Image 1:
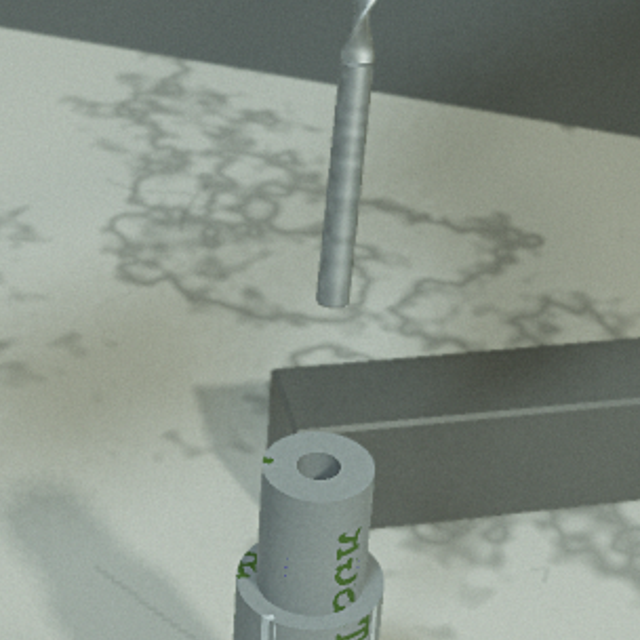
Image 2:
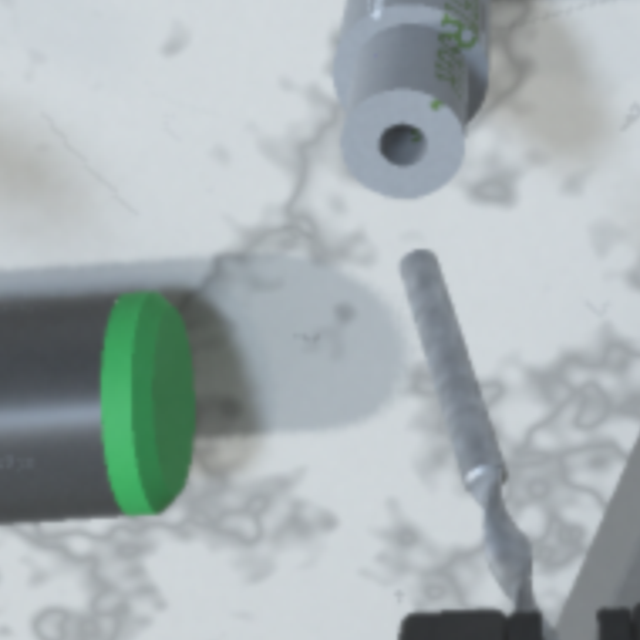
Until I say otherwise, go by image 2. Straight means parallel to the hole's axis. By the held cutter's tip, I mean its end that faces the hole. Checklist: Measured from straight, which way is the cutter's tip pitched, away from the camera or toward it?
The tip is pitched 10° toward the camera.
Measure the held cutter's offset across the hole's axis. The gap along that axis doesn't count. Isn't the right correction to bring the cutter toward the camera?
Yes
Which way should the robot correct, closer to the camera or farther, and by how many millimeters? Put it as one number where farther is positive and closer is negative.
-1.3 mm
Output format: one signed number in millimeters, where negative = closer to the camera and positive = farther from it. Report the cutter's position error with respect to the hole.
1.3
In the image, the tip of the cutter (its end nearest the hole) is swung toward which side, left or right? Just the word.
left
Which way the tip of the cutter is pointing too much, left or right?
It points too much to the left.
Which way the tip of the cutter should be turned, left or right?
It should be turned to the right.
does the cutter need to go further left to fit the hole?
yes
